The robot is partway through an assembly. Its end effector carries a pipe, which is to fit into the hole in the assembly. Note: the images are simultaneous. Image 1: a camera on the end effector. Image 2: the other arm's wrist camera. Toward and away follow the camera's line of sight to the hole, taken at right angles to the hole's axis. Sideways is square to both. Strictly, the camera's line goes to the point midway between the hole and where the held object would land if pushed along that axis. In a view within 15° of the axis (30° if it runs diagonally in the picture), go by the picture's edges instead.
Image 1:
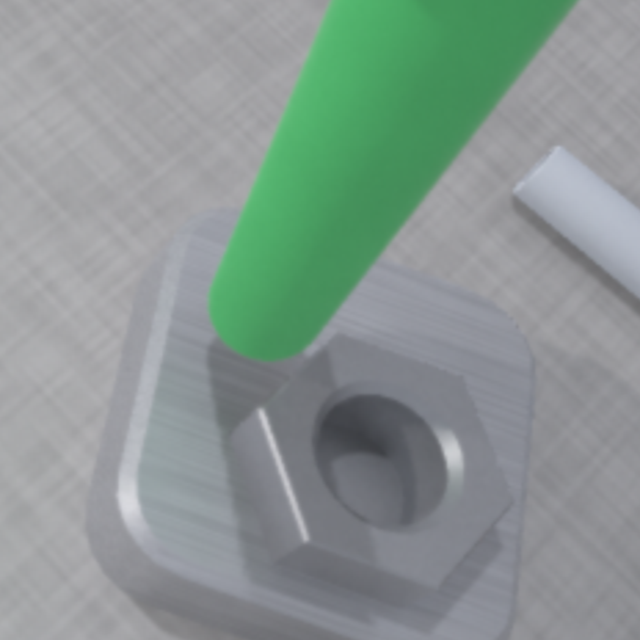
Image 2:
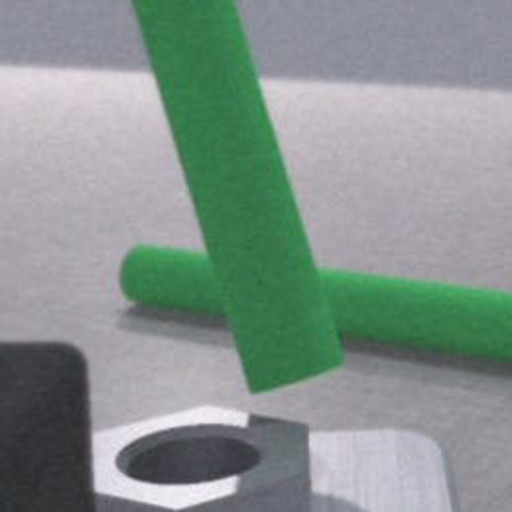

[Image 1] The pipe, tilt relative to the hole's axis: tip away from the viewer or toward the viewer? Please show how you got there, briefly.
Tip at (266,304)
50 mm back along its center line: (342,174)
If it were straight, that would be at (488,85)
The difference has a component of 143.8 px toward the viewer
At about 8.28 px/mm, that's 143.8 / 8.28 = 17.4 mm
Its rear end leans asin(17.4 / 50) = 20° that way, so its tip points away from the viewer
So: Away
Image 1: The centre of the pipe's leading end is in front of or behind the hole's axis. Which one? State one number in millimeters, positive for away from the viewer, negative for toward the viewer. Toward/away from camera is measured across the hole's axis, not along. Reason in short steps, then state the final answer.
Image 1: tip at (266,304), hole at (388,455)
Image 2: tip at (297,377), hole at (193,452)
Let g be the gap along the axis, d the offset away from image 1's camera, and s the offset downward in image 1
s ≈ -22.8 mm
In image 1 it looks -0.6 mm out along the axis: 0.58 g + 0.81 d + 0.08 s = -0.6
In image 2 it looks 9.0 mm out along the axis: 0.92 g - 0.26 d - 0.29 s = 9.0
Solving: g = 2.5 mm, d = -0.3 mm
So: -0.3
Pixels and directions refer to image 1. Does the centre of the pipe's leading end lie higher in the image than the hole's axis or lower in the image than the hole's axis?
Higher
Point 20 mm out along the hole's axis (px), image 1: (477,394)
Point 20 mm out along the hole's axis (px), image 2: (185,301)
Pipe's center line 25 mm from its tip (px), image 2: (246,209)
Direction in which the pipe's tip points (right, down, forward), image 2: [0.30, 0.95, -0.04]
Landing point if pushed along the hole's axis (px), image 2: (298,394)
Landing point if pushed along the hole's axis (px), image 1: (257,313)
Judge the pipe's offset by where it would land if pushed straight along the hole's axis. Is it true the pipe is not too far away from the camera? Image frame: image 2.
No
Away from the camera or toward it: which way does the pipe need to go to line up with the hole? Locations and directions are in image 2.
toward
